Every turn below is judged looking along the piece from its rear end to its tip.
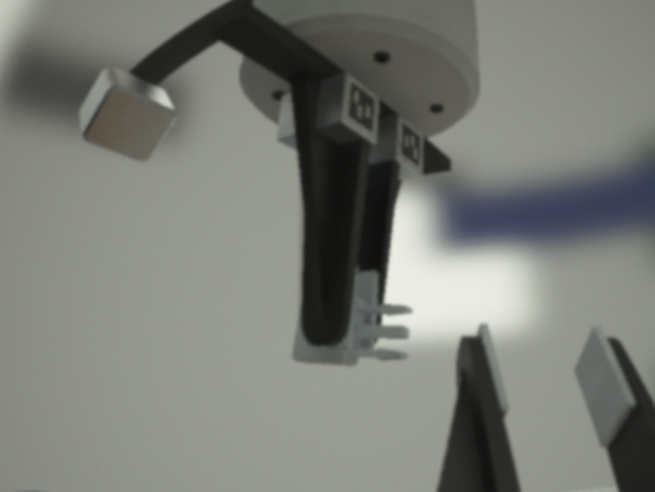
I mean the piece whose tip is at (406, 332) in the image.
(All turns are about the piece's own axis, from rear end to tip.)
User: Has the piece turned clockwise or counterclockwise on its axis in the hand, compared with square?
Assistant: Counterclockwise
